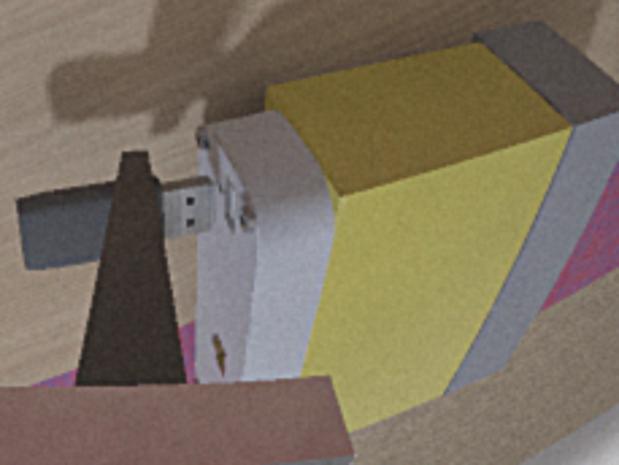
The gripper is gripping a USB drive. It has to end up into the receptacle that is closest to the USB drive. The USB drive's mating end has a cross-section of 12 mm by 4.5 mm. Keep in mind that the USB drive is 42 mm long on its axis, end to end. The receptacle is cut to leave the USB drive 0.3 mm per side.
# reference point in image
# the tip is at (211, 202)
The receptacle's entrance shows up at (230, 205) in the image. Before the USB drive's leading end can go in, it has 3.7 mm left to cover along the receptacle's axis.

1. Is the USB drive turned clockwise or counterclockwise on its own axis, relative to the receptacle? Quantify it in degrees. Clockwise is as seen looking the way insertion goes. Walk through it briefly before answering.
Across its tip, its midline runs from (210, 226) to (211, 178)
Matched to the receptacle, that would run from (208, 221) to (214, 182)
So it's rolled about 15° counterclockwise
Final answer: counterclockwise, 15 degrees

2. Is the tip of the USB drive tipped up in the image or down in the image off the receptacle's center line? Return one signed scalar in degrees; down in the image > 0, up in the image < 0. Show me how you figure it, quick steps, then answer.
Tip at (211, 202)
30 mm back along its center line: (77, 226)
If it were straight, that would be at (78, 234)
The difference has a component of 8.5 px up in the image
At about 4.7 px/mm, that's 8.5 / 4.7 = 1.8 mm
Its tail end leans asin(1.8 / 30) = 3° that way, so its tip points down in the image
Final answer: +3

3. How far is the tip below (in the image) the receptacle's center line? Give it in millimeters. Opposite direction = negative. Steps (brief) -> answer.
Tip at (211, 202), receptacle at (230, 205)
Gap along the axis ≈ 3.7 mm
Pushed straight in, it lands at (227, 198)
Its miss has a component of 7.6 px up in the image
Scale that way ≈ 4.53 px/mm
Offset = 7.6 / 4.53 = 1.7 mm
Final answer: -1.7

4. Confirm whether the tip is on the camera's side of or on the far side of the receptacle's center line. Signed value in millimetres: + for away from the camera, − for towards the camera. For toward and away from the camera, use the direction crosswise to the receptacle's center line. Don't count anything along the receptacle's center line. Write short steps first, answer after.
Tip at (211, 202), receptacle at (230, 205)
Gap along the axis ≈ 3.7 mm
Pushed straight in, it lands at (227, 198)
Its miss has a component of 1.5 px away from the camera
Scale that way ≈ 1.25 px/mm
Offset = 1.5 / 1.25 = 1.2 mm
Final answer: +1.2

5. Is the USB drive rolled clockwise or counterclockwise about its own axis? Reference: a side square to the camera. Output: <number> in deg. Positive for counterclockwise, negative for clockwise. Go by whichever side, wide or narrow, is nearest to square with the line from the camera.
-31
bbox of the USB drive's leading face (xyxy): [207, 174, 215, 231]
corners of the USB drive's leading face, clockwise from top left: (207, 174), (215, 183), (214, 231), (207, 221)
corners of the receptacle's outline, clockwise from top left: (227, 177), (235, 192), (233, 233), (225, 217)
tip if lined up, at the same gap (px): (214, 209)
